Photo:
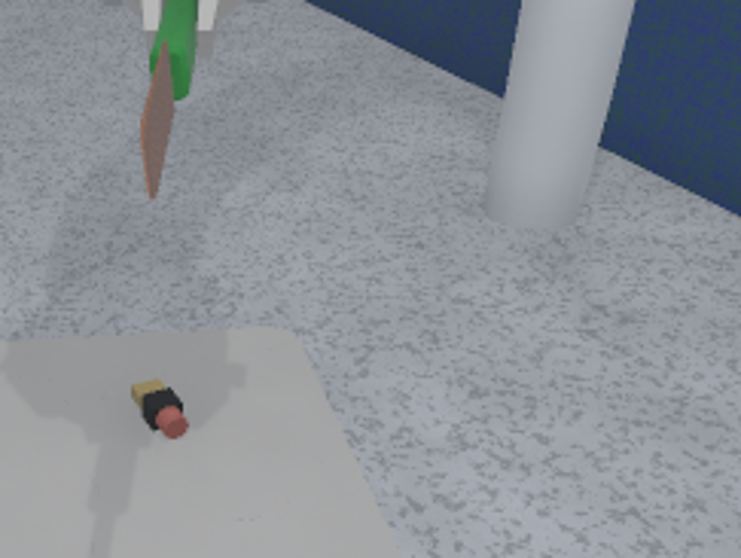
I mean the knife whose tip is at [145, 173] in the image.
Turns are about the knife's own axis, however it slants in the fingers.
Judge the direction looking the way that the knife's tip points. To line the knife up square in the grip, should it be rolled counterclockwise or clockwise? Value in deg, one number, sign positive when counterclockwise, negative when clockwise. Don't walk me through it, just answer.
+7
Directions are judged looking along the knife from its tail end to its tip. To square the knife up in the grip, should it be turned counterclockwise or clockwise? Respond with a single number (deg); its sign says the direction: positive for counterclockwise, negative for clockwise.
+7
